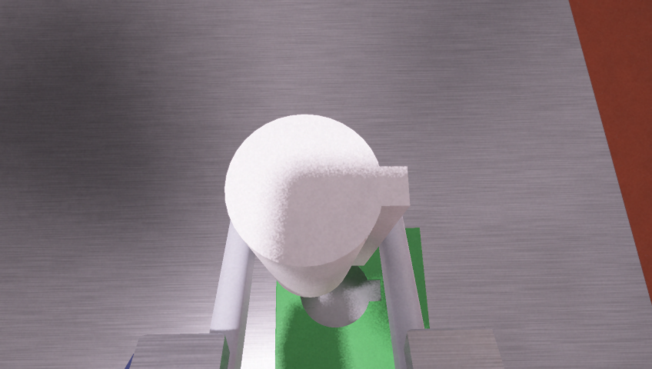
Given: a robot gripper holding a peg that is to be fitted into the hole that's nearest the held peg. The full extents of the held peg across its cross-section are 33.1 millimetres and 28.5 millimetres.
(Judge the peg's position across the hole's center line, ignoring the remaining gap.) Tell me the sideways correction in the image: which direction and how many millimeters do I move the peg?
Right, 9 mm
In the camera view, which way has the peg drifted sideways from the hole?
To the left
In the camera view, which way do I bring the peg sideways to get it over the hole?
To the right
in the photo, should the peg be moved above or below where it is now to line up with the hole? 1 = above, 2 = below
2
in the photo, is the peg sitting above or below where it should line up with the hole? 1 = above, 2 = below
1
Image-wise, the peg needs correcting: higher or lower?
Lower
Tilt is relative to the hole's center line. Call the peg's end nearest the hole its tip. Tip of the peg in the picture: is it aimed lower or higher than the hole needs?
higher
